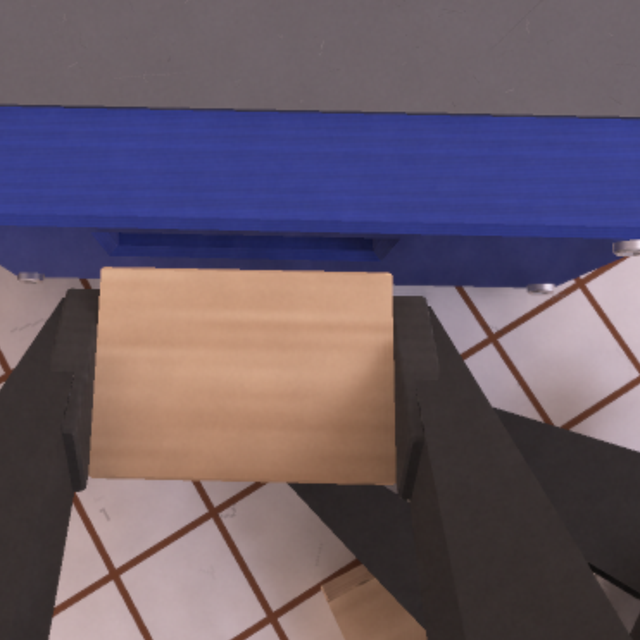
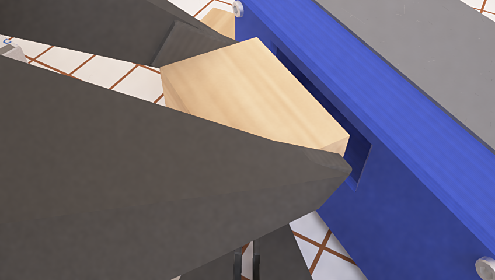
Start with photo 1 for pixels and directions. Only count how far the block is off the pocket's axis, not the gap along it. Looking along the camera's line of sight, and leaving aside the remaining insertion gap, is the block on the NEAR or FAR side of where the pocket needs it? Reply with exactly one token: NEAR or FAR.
NEAR
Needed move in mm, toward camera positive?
-8 mm
